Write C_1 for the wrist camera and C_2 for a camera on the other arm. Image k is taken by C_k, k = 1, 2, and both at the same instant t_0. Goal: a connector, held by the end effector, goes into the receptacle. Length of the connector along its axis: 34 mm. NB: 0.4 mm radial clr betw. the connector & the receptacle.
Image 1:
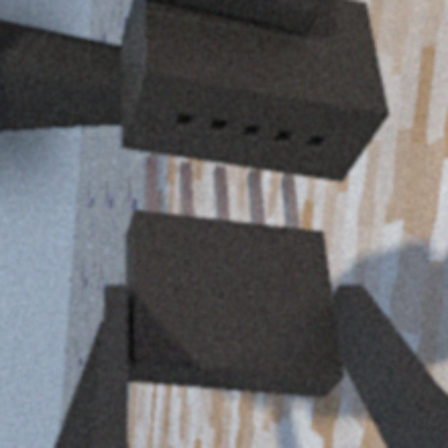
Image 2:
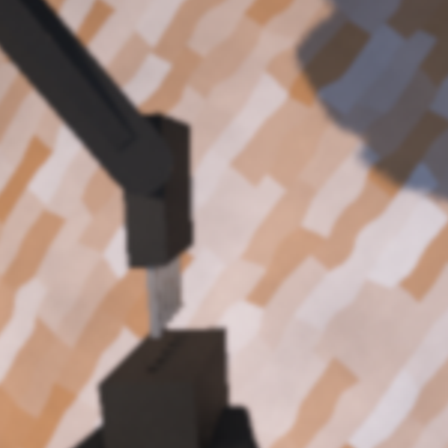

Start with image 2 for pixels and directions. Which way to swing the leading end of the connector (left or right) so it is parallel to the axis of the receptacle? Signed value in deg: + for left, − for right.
0

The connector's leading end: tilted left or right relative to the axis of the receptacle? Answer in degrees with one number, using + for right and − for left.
0

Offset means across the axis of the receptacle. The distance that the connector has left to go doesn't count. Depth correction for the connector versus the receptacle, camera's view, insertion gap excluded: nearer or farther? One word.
farther

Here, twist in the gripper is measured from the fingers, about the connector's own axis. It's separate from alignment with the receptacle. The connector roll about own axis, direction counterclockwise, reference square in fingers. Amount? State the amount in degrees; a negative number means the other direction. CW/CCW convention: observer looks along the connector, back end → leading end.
-10
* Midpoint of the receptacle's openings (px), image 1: [252, 132]
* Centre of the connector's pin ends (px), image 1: [219, 169]
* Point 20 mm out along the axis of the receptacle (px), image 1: [263, 243]
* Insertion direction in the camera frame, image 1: [0.00, -0.87, 0.50]
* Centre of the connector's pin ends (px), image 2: [168, 321]
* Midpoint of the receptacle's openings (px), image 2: [169, 351]
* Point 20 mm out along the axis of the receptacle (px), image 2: [162, 240]
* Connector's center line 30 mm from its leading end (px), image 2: [159, 142]
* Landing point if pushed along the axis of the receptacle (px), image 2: [171, 359]
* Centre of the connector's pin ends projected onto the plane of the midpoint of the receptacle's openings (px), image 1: [216, 133]

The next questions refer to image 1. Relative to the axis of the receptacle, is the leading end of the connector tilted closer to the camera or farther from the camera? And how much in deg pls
0°
